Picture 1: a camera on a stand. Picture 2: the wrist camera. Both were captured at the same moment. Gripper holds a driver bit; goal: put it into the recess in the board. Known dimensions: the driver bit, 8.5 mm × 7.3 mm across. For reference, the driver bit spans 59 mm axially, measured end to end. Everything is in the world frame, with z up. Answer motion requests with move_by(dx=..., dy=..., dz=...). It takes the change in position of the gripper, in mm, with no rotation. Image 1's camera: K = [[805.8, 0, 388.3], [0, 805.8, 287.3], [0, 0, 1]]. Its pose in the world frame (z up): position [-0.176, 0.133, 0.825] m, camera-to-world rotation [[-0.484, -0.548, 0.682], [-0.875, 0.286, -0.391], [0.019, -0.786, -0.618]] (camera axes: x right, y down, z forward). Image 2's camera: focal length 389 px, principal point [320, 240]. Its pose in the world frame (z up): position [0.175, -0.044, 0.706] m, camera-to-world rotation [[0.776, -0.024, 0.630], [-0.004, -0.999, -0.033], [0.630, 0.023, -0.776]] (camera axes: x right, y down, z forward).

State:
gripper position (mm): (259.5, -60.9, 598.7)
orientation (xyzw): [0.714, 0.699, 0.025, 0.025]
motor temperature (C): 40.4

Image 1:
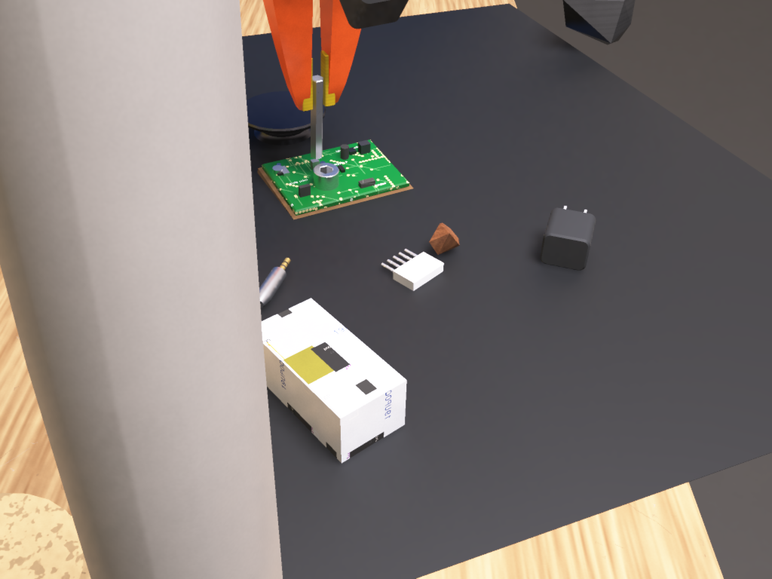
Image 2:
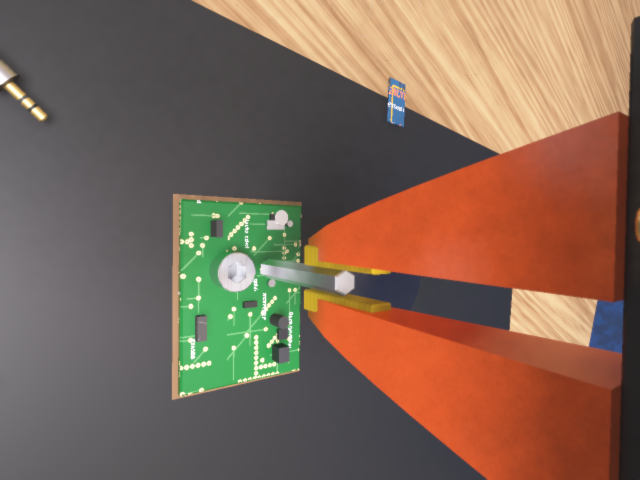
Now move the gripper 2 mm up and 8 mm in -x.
move_by(dx=-8.0, dy=0.0, dz=2.0)
